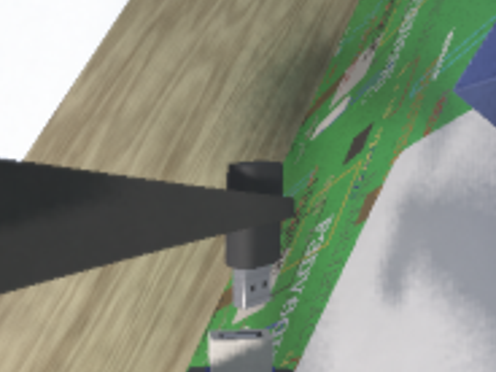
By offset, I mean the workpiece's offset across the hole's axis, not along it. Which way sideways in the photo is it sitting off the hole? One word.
right
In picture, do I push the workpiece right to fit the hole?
No
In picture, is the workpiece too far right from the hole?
Yes
